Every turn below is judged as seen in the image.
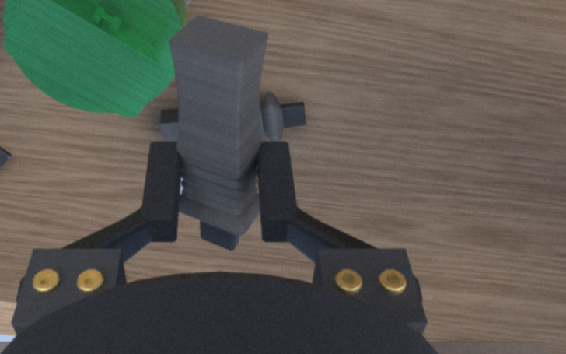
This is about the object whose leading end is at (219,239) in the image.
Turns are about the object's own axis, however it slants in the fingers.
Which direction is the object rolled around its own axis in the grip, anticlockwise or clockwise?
Clockwise
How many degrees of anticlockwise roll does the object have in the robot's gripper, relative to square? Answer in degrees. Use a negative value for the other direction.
-28
